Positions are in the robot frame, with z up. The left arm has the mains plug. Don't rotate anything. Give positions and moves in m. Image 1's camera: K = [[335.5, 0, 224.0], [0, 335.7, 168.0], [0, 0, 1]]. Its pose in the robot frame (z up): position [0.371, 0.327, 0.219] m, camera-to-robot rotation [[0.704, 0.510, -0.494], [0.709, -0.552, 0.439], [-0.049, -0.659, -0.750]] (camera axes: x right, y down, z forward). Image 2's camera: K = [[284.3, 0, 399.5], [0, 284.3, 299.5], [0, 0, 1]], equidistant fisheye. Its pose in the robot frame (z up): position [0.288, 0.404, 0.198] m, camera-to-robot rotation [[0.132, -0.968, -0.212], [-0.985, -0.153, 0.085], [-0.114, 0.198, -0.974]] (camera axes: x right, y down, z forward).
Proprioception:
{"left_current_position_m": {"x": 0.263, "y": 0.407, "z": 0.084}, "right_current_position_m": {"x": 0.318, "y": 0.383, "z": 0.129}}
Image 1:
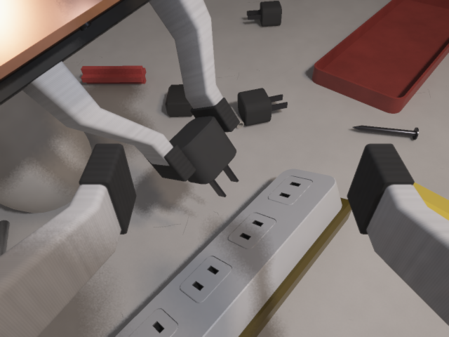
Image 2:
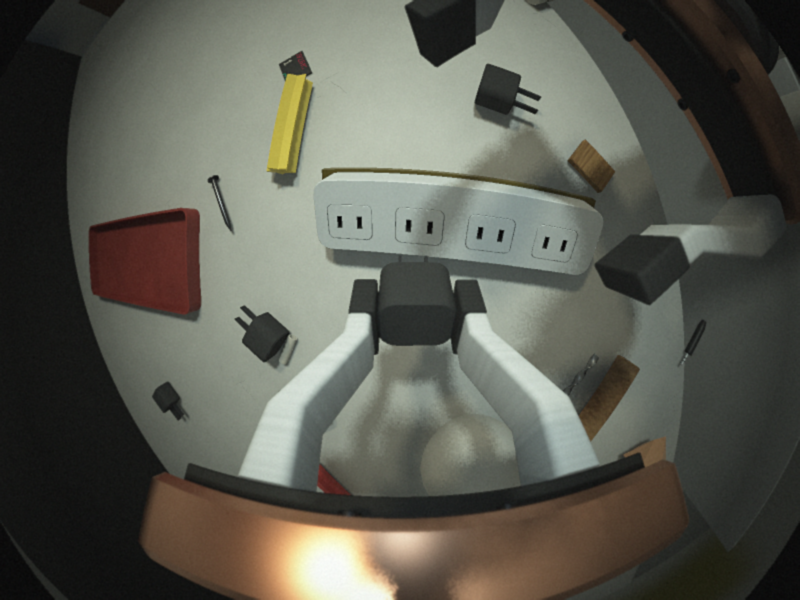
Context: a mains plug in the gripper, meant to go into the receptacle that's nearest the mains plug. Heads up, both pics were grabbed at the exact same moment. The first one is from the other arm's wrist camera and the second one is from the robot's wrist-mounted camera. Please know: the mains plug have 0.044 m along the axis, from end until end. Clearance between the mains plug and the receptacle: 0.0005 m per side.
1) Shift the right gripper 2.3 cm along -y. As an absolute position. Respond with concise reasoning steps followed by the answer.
Now at {"x": 0.318, "y": 0.383, "z": 0.129}
Move by {"x": 0.000, "y": -0.023, "z": 0.000}
x: 0.318 + 0.000 = 0.318
y: 0.383 - 0.023 = 0.360
z: 0.129 + 0.000 = 0.129
Answer: {"x": 0.318, "y": 0.360, "z": 0.129}

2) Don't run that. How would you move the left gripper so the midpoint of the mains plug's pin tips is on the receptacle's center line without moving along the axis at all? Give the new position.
{"x": 0.267, "y": 0.407, "z": 0.086}
